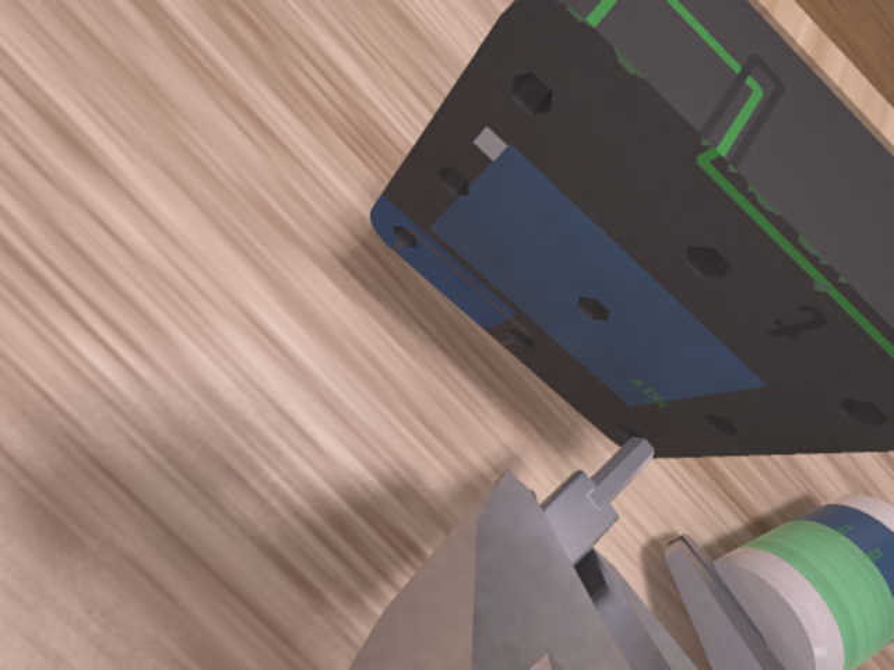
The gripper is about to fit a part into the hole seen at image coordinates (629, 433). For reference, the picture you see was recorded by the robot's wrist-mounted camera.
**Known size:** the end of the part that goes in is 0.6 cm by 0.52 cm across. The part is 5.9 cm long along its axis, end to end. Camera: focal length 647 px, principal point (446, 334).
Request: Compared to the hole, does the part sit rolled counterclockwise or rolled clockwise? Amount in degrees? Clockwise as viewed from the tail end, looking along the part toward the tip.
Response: 10 deg counterclockwise
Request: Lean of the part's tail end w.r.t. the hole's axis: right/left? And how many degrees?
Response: 12 deg left
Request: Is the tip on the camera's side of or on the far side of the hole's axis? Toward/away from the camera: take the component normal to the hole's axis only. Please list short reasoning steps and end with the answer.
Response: Tip at (643, 447), hole at (629, 433)
Gap along the axis ≈ 7.3 mm
Pushed straight in, it lands at (658, 419)
Its miss has a component of 27.2 px towards the camera
Scale that way ≈ 1.91 px/mm
Offset = 27.2 / 1.91 = 14.2 mm
So: camera's side
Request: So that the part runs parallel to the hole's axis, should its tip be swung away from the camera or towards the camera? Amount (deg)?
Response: 17 deg towards
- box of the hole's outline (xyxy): [616, 424, 642, 442]
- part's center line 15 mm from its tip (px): (600, 490)
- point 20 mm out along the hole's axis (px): (587, 506)
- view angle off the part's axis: 51 deg
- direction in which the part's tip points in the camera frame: [0.71, -0.46, 0.53]
